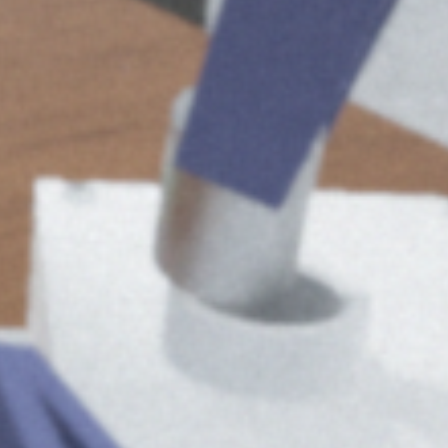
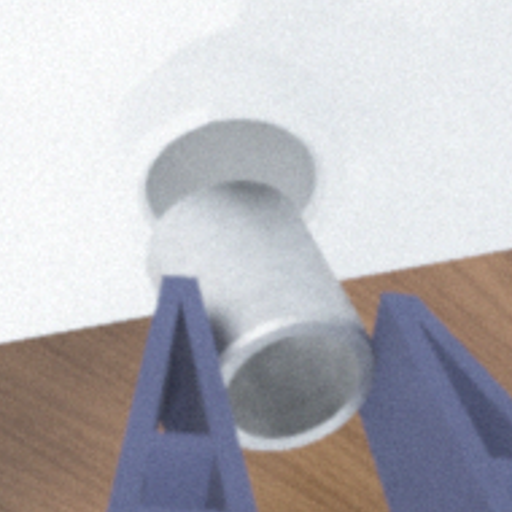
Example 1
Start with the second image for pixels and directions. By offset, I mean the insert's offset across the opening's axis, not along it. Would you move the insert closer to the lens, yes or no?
Yes
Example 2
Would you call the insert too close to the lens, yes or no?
No
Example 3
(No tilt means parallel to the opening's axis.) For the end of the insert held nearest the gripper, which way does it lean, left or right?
right
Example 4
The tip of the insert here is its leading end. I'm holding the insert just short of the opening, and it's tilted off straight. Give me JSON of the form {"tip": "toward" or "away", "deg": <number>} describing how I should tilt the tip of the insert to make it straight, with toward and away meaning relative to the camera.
{"tip": "toward", "deg": 3}
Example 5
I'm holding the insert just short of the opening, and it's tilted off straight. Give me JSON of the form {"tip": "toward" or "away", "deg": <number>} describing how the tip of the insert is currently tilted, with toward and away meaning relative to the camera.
{"tip": "away", "deg": 3}
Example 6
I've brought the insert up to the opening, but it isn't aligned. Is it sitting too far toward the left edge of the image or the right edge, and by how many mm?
The left edge, 1.7 mm
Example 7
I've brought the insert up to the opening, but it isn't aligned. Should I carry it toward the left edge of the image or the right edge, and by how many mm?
The right edge, 1.7 mm
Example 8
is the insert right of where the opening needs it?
no
